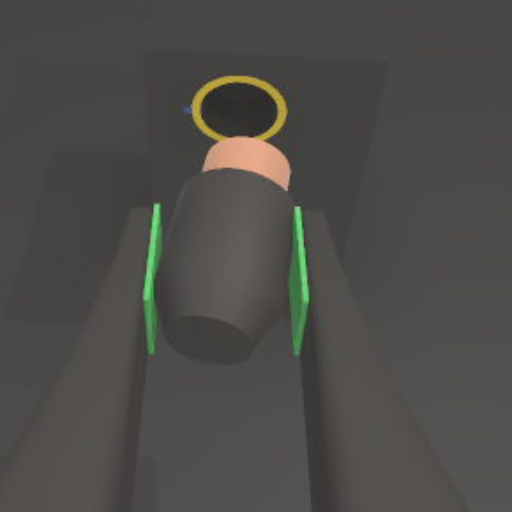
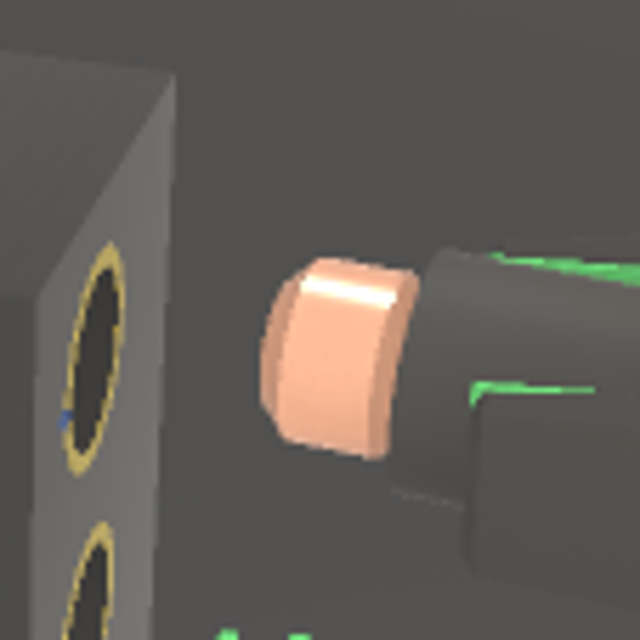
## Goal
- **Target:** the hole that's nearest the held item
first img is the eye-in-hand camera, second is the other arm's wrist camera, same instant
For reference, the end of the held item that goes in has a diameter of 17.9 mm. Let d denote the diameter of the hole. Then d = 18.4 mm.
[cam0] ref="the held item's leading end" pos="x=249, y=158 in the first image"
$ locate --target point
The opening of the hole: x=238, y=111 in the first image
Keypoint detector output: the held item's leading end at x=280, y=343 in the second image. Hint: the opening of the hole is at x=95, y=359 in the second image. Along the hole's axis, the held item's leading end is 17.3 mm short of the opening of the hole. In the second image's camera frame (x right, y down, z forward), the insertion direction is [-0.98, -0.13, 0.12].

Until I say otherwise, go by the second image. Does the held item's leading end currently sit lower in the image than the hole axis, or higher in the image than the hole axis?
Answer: higher
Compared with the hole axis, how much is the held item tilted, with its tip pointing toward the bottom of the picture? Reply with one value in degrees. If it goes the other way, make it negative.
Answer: -3.4
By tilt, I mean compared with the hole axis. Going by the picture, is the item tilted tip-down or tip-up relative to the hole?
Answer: tip-up
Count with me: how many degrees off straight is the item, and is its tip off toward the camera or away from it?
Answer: 7.2 degrees, away from the camera.
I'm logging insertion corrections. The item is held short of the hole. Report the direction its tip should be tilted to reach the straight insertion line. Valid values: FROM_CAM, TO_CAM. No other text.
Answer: TO_CAM
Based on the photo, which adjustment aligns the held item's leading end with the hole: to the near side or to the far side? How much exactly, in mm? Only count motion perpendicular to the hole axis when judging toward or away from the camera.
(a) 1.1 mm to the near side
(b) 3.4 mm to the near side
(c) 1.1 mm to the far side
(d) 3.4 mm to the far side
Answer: a
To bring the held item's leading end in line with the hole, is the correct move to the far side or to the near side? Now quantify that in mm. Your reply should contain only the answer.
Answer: 1.1 mm to the near side
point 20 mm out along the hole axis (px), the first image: x=235, y=176
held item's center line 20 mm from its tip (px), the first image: x=232, y=233
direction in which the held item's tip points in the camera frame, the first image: [0.17, -0.65, 0.74]
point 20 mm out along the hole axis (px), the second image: x=301, y=388
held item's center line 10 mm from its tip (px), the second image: x=381, y=363
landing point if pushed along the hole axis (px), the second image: x=103, y=318
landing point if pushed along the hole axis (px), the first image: x=251, y=103
